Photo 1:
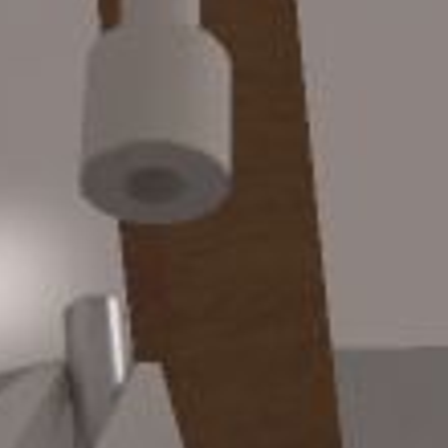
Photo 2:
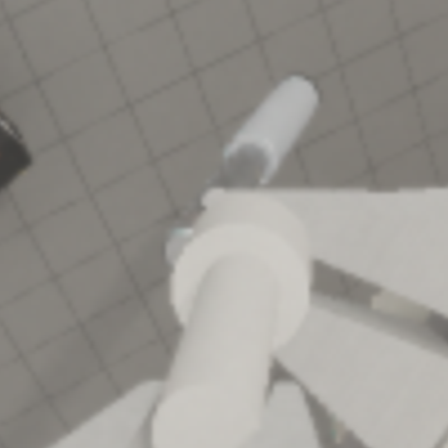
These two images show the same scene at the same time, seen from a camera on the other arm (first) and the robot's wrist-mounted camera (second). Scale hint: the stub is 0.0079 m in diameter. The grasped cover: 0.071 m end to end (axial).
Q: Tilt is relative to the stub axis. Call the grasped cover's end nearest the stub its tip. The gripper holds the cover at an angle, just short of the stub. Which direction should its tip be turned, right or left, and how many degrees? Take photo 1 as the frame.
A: Right, 7 degrees
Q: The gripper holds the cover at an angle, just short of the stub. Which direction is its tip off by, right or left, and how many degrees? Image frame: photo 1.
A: Left, 7 degrees
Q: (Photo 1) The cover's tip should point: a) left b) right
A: b
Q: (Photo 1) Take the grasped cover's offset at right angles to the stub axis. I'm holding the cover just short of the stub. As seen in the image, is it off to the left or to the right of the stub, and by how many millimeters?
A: To the right, 9.2 mm
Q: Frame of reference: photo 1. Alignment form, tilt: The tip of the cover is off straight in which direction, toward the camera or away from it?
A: The tip is off straight by 4° away from the camera.
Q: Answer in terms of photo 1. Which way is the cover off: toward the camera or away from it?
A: Toward the camera, 9.8 mm.
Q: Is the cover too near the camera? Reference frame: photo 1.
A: Yes
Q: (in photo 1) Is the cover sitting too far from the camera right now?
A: No
